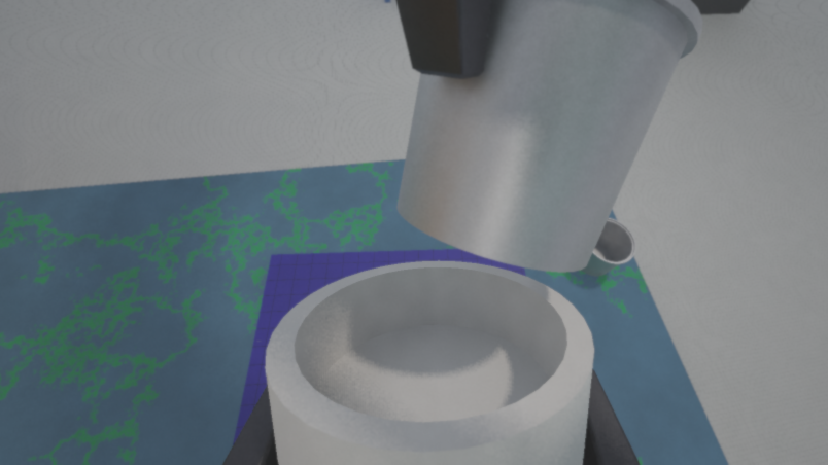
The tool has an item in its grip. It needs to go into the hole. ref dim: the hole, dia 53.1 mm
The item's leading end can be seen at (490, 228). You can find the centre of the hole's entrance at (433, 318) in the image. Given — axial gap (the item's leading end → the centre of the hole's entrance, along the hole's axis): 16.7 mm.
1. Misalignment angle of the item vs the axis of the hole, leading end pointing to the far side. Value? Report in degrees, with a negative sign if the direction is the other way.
-2
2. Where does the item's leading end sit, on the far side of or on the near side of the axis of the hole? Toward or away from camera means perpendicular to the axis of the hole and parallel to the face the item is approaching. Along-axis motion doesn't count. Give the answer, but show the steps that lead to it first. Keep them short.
Leading end at (490, 228), hole at (433, 318)
Gap along the axis ≈ 16.7 mm
Pushed straight in, it lands at (489, 297)
Its miss has a component of 21.6 px to the far side
Scale that way ≈ 2.29 px/mm
Offset = 21.6 / 2.29 = 9.4 mm
So: Far side
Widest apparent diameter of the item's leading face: 198 px
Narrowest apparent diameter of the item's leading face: 47 px
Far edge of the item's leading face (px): (484, 208)
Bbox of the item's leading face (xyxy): [397, 197, 587, 271]
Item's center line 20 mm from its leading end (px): (517, 139)
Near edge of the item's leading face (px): (501, 262)
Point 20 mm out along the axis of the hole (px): (432, 225)
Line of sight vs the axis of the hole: 59°
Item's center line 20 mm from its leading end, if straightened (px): (493, 136)
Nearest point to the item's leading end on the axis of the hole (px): (432, 241)
